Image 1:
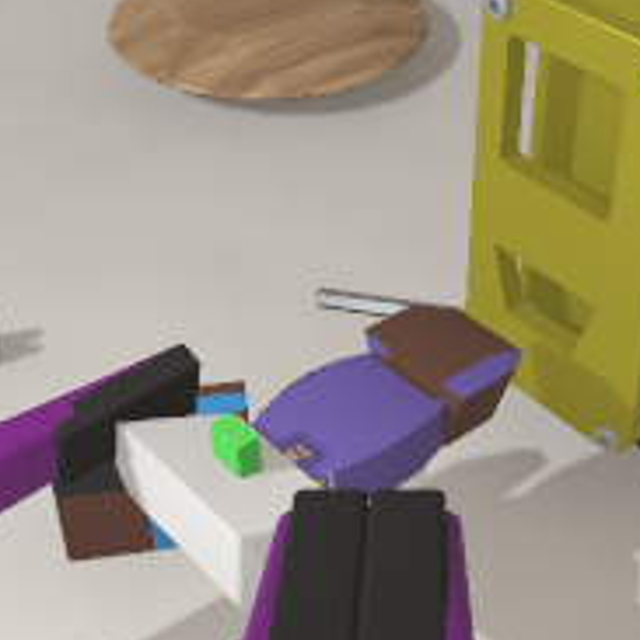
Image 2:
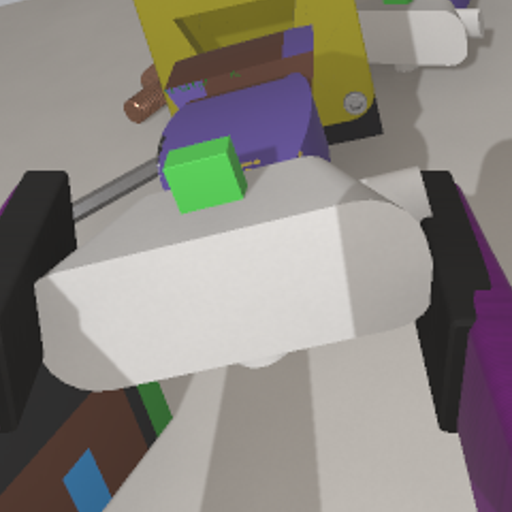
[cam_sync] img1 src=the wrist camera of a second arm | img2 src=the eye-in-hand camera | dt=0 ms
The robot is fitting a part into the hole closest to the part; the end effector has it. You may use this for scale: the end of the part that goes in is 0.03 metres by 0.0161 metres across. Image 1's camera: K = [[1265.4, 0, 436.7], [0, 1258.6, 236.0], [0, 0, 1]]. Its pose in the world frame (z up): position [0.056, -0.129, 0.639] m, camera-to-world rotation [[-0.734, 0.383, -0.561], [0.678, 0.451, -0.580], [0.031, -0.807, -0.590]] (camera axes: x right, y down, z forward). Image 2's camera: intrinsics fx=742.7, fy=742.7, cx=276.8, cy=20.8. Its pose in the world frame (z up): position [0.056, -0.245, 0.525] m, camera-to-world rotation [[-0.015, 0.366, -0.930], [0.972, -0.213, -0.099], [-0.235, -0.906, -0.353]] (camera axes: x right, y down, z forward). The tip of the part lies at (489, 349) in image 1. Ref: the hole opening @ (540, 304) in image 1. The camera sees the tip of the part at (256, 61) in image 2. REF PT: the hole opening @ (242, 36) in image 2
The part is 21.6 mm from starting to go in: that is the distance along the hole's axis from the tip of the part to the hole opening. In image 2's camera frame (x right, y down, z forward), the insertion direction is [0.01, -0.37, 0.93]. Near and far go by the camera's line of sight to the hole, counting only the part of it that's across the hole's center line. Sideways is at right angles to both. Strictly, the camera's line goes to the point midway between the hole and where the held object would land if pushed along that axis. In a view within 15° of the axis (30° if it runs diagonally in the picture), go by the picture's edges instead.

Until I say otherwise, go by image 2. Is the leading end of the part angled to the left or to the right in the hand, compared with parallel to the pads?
right

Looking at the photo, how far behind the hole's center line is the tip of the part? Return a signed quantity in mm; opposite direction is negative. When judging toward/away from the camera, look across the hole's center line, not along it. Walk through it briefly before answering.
Image 2: leading end at (256, 61), hole at (242, 36)
Image 1: leading end at (489, 349), hole at (540, 304)
Let g be the gap along the axis, d the offset away from image 2's camera, and s the offset to the right in image 2
s ≈ 3.9 mm
In image 2 it looks 4.9 mm out along the axis: 0.39 g + 0.92 d - 0.03 s = 4.9
In image 1 it looks 14.5 mm out along the axis: 0.8 g + 0.57 d - 0.18 s = 14.5
Solving: g = 21.7 mm, d = -3.7 mm
Answer: -3.7

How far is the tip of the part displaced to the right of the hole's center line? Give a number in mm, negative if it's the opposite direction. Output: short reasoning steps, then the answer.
Leading end at (256, 61), hole at (242, 36)
Gap along the axis ≈ 21.6 mm
Pushed straight in, it lands at (260, 25)
Its miss has a component of 15.8 px to the right
Scale that way ≈ 4.01 px/mm
Offset = 15.8 / 4.01 = 3.9 mm
Answer: 3.9

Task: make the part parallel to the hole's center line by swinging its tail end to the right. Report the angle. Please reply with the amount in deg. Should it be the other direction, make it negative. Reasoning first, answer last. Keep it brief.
Leading end at (256, 61)
50 mm back along its center line: (240, 188)
If it were straight, that would be at (245, 191)
The difference has a component of 5.7 px to the left
At about 6.3 px/mm, that's 5.7 / 6.3 = 0.9 mm
Its tail end leans asin(0.9 / 50) = 1° that way, so its leading end points to the right
Answer: 1

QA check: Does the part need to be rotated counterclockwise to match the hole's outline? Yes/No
No
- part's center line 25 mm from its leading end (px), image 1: (401, 400)
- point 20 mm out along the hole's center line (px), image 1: (478, 342)
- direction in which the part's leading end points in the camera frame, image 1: [0.74, -0.36, 0.57]
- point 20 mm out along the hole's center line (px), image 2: (238, 71)
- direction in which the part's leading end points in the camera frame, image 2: [0.03, -0.35, 0.94]
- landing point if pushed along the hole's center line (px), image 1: (557, 307)

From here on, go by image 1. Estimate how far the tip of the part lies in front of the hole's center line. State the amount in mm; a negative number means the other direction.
4.7

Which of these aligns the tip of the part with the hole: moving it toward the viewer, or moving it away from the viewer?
away
